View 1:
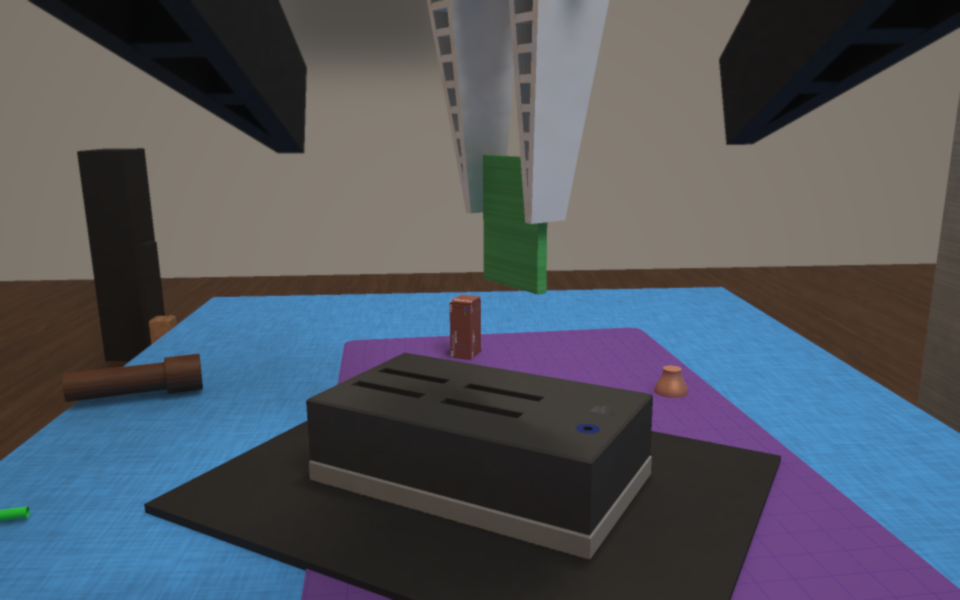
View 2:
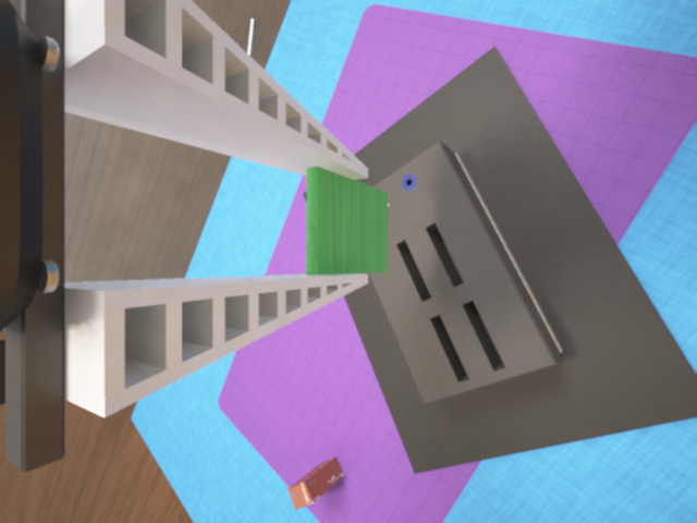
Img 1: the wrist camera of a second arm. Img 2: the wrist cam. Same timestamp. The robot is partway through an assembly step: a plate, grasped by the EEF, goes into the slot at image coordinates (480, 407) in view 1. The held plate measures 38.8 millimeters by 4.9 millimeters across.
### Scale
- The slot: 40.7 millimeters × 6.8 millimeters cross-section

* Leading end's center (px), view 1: (513, 285)
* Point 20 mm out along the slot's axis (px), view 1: (480, 365)
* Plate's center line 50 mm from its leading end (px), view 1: (513, 170)
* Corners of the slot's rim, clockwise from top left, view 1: (438, 402), (446, 397), (523, 412), (517, 417)
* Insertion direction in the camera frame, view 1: [0.01, 0.97, 0.24]
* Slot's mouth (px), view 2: (444, 254)
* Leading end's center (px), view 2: (383, 232)
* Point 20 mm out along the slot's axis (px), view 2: (432, 253)
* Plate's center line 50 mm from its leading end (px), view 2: (320, 222)
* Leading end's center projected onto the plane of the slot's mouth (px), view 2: (426, 239)
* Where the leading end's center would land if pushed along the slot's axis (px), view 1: (513, 408)

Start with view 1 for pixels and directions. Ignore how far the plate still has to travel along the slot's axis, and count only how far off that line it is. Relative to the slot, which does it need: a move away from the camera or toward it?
away

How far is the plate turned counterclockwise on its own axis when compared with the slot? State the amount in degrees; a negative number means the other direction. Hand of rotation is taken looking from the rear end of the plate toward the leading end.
-26

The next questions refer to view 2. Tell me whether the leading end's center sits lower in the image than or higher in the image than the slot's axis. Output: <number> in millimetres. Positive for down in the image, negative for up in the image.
-8.3

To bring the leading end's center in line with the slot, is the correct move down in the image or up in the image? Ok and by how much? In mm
Down, 8.3 mm
